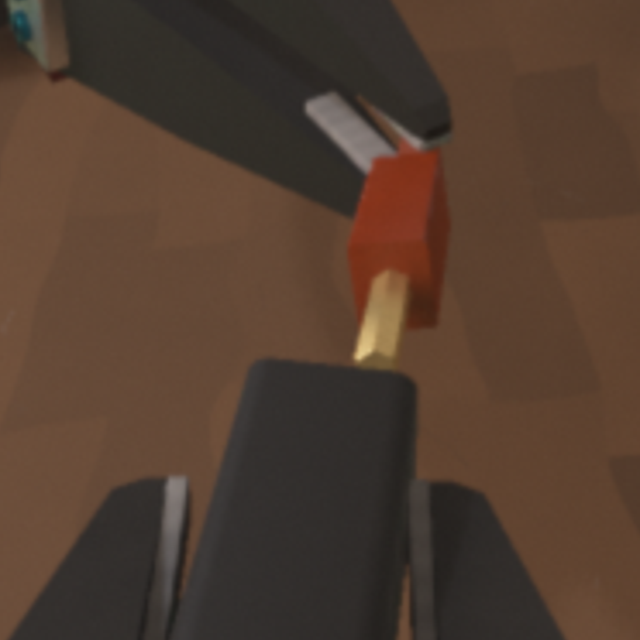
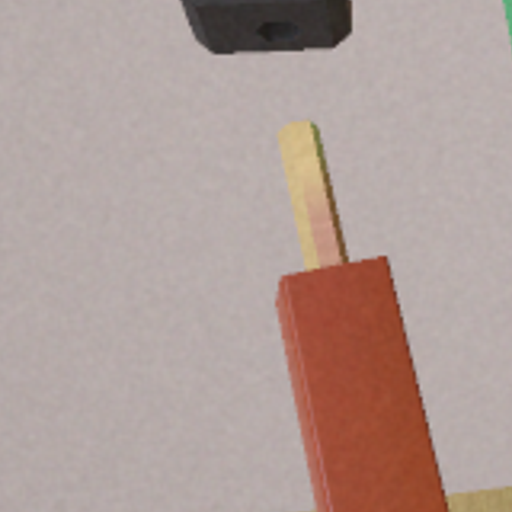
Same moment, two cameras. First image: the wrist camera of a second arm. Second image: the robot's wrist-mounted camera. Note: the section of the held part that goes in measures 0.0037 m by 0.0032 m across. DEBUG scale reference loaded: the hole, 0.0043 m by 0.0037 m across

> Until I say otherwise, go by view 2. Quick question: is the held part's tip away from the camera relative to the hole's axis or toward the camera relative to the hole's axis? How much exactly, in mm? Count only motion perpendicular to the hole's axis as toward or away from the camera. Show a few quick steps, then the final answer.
View 2: tip at (297, 128), hole at (279, 31)
View 1: tip at (375, 368), hole at (345, 434)
Let g be the gap along the axis, d the offset away from view 2's camera, and s the offset to the right in view 2
s ≈ 1.7 mm
In view 2 it looks 8.5 mm out along the axis: 0.89 g + 0.46 d = 8.5
In view 1 it looks 1.4 mm across the axis (right is positive): 0.97 d + 0.25 s = 1.4
Solving: g = 9.0 mm, d = 1.0 mm
=> Away, 1.0 mm
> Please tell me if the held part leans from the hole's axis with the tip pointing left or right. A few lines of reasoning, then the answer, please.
Tip at (297, 128)
30 mm back along its center line: (372, 472)
If it were straight, that would be at (295, 486)
The difference has a component of 77.4 px right
At about 13.0 px/mm, that's 77.4 / 13.0 = 6.0 mm
Its back end leans asin(6.0 / 30) = 12° that way, so its tip points left
=> Left
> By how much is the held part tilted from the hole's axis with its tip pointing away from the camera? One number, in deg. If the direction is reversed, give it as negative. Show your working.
If it were straight, the held part would be seen about 67° from end-on
It's seen about 66° from end-on
Its back end leans 67 - 66 = 1° toward the camera, so its tip points away from the camera
=> 1
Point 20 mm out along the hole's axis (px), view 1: (377, 268)
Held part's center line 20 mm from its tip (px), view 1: (398, 258)
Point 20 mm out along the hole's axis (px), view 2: (276, 244)
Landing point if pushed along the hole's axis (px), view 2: (298, 37)
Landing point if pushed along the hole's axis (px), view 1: (361, 451)
